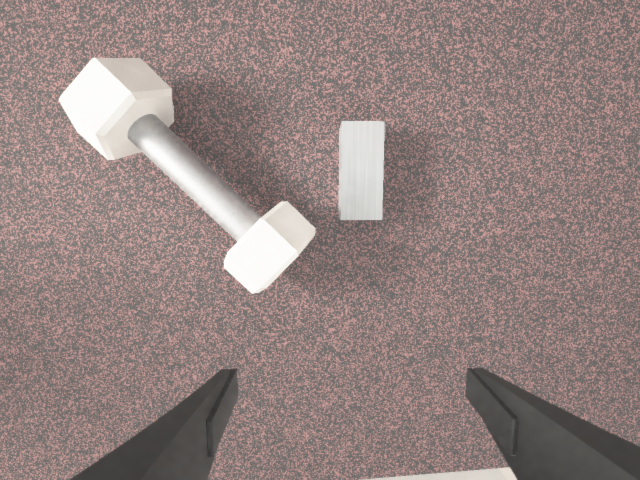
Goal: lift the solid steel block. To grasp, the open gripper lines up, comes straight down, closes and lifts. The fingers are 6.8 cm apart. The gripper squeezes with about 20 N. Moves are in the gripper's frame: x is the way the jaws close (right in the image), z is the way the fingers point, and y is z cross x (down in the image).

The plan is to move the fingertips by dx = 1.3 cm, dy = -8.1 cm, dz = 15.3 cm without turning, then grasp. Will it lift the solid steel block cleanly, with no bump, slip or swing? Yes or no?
Yes

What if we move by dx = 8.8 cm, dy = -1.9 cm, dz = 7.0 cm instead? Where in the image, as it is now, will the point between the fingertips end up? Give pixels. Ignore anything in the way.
(509, 270)

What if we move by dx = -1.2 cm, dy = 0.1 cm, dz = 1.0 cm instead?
(312, 369)

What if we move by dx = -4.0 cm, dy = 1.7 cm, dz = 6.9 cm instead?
(260, 340)

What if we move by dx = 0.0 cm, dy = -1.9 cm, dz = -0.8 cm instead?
(355, 331)

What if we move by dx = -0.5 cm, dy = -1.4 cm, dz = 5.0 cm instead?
(329, 289)

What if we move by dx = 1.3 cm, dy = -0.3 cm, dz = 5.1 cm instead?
(368, 313)

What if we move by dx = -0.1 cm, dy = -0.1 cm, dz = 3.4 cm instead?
(339, 332)
